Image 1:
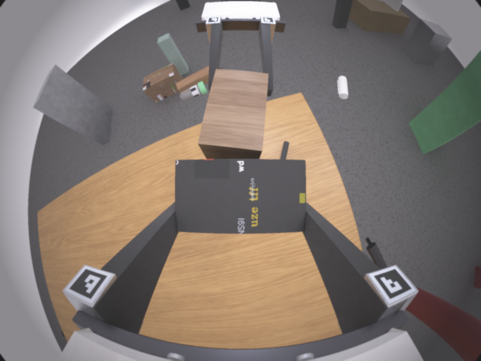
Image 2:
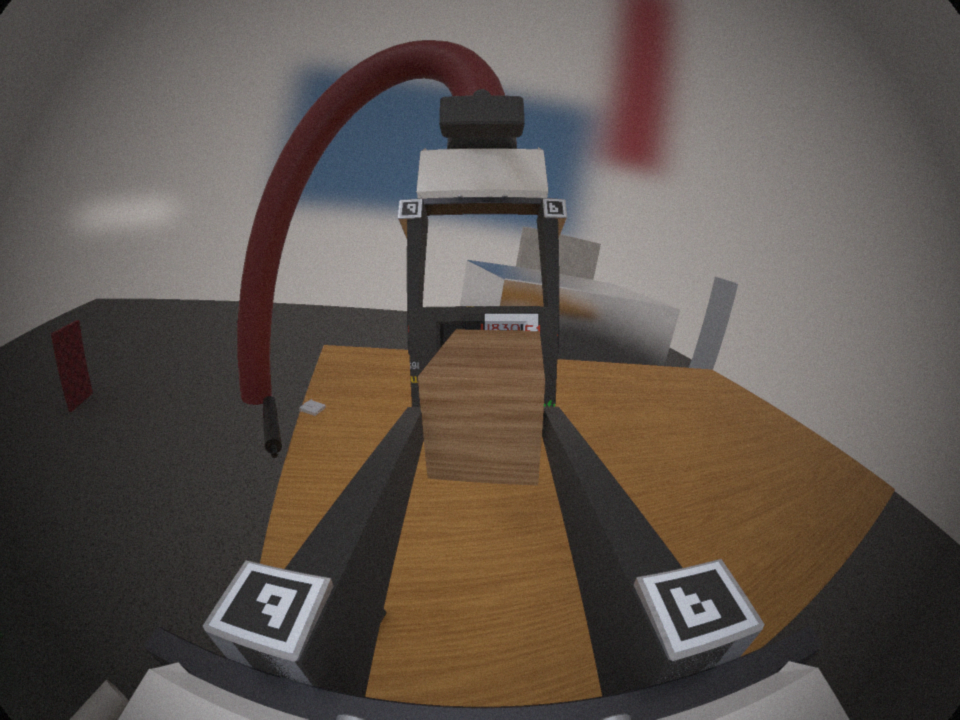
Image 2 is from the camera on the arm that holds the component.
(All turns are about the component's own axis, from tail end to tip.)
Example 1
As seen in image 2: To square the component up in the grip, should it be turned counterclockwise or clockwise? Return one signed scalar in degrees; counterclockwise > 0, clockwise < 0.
-1
